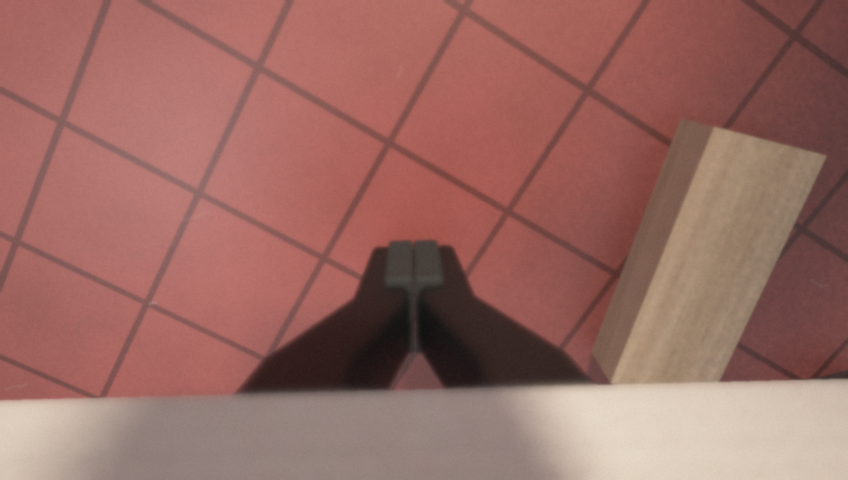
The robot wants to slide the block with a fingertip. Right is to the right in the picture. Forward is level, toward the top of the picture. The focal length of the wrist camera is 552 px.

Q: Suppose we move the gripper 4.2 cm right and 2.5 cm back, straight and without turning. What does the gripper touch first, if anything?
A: The block

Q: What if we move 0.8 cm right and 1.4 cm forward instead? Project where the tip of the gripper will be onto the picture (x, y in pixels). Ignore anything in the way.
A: (449, 213)

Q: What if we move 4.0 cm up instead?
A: (415, 370)
